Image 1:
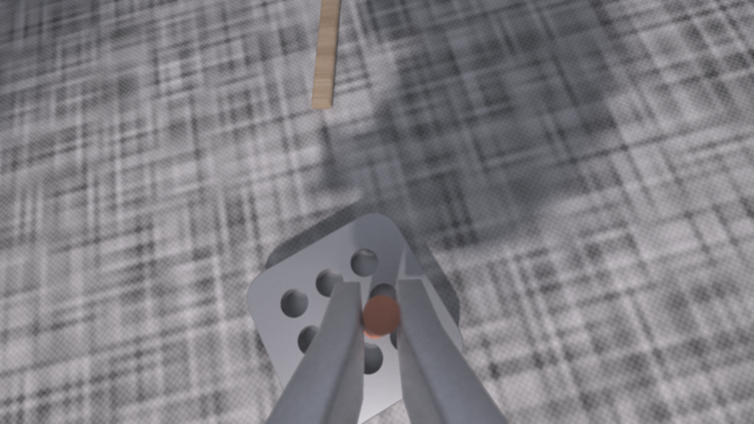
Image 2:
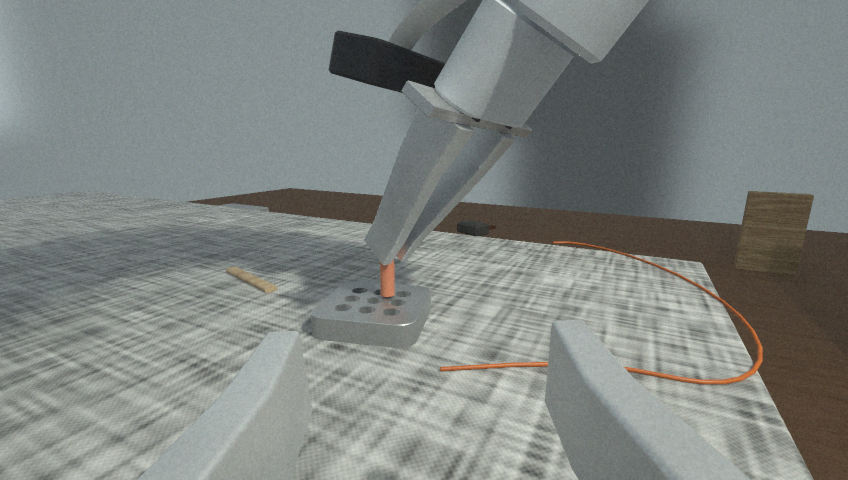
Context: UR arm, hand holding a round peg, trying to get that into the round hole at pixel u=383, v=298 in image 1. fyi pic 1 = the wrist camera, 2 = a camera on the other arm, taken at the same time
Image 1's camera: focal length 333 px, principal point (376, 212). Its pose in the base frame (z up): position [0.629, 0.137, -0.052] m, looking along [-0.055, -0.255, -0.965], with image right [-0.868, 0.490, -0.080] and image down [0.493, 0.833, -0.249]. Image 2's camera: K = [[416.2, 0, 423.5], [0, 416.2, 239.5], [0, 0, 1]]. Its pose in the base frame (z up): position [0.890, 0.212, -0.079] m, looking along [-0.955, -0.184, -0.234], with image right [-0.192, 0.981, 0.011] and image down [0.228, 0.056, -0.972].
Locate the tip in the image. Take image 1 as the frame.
(374, 325)
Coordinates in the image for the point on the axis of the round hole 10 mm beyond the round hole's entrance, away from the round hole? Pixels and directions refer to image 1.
(382, 298)
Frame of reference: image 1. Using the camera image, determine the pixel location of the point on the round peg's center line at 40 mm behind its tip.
(380, 316)
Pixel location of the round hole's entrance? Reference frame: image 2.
(381, 292)
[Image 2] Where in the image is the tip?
(387, 295)
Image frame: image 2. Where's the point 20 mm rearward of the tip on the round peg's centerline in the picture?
(387, 264)
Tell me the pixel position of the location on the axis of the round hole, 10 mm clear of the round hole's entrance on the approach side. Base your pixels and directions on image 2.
(380, 278)
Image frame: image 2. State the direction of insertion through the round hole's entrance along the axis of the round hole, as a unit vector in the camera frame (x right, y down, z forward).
[-0.01, 0.97, 0.23]
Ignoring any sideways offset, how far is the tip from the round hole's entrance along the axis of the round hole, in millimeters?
1.2 mm
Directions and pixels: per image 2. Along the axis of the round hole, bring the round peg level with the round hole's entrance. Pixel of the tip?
(387, 297)
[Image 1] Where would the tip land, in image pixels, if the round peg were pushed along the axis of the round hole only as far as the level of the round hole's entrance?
(374, 325)
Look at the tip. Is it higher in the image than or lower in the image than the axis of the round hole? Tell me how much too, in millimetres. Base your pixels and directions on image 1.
lower, 9.5 mm
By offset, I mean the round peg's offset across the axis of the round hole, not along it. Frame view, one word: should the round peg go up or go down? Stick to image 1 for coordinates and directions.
up
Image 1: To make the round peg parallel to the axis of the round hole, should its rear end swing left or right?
left
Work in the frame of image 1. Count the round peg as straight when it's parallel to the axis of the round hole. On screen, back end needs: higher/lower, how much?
Lower, 8°
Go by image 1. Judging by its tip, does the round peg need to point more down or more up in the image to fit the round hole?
up
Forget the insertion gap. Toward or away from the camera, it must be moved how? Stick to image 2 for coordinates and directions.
Away from the camera
